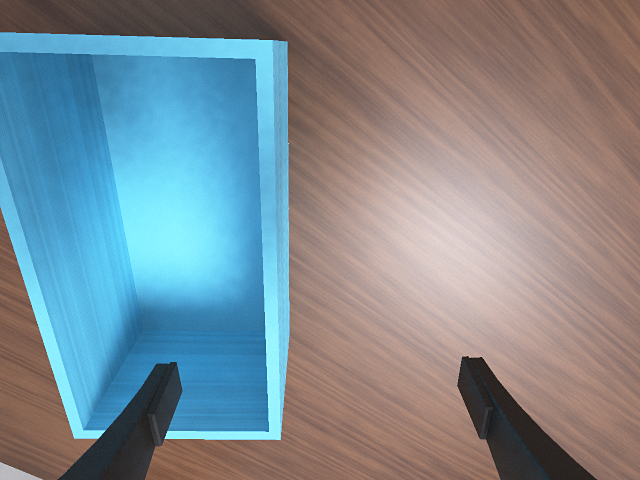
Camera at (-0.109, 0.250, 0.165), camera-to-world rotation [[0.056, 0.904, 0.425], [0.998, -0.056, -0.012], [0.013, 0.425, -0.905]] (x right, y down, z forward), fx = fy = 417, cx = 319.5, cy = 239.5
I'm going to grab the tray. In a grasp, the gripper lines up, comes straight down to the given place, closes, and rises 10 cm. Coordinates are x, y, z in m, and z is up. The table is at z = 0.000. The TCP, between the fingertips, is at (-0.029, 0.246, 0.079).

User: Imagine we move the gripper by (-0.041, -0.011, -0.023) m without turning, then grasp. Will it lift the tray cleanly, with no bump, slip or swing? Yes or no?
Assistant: Yes

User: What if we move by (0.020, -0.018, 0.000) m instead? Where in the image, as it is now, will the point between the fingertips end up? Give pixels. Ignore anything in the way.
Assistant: (262, 429)

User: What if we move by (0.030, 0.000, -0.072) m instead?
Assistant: (321, 309)

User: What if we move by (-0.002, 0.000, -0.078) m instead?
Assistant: (317, 242)

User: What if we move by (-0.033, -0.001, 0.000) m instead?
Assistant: (306, 264)

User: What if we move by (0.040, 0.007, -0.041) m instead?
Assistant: (342, 376)

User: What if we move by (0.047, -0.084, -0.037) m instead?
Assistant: (114, 407)

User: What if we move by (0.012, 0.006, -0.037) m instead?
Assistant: (336, 324)

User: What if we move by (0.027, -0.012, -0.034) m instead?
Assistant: (289, 364)
